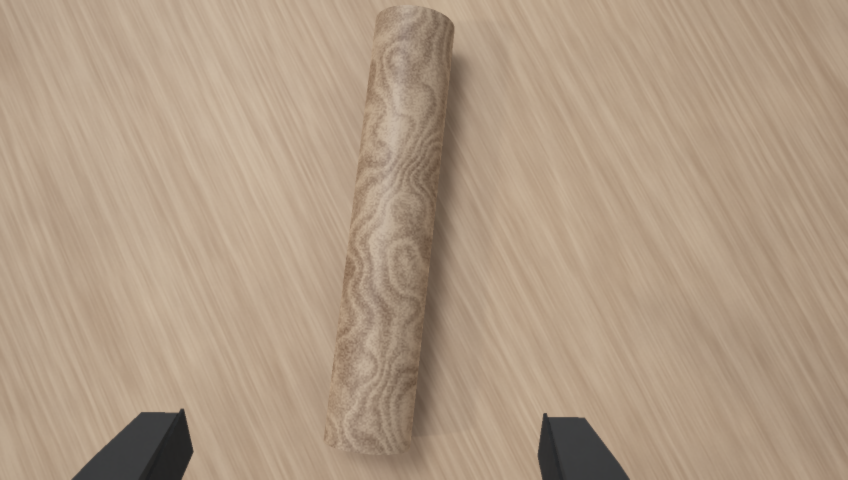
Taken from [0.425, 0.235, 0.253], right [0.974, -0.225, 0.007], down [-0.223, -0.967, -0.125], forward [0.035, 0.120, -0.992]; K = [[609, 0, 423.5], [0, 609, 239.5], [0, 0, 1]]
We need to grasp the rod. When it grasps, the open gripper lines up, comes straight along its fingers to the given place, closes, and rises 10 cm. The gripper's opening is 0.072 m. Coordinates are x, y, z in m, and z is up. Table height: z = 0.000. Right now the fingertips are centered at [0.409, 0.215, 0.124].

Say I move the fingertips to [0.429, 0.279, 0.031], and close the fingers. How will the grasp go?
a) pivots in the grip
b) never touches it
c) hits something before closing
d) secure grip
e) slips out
e

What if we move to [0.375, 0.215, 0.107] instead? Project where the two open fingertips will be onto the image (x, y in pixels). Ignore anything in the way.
[72, 450] and [384, 454]

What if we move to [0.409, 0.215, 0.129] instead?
[183, 434] and [547, 438]
